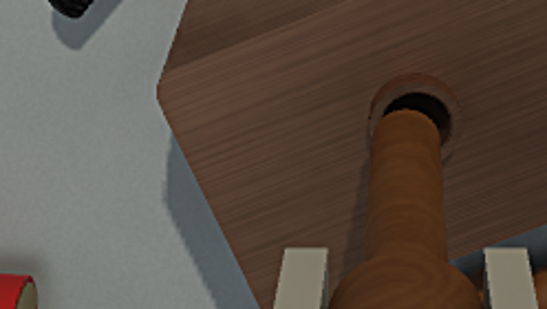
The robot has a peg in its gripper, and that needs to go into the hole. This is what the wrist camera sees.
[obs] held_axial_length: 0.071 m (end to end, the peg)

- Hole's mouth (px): (416, 126)
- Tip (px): (405, 141)
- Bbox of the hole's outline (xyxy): [381, 94, 451, 158]
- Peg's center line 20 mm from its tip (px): (405, 197)
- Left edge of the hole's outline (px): (381, 131)
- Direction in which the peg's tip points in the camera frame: [0.00, -0.26, 0.97]
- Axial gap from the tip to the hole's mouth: 7 mm
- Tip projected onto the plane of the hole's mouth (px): (403, 122)
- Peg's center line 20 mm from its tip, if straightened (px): (413, 202)
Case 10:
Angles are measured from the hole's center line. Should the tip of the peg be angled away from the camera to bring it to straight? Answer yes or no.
no
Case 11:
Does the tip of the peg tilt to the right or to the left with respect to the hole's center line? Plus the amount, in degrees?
3 degrees right
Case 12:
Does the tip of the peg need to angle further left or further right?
Further left
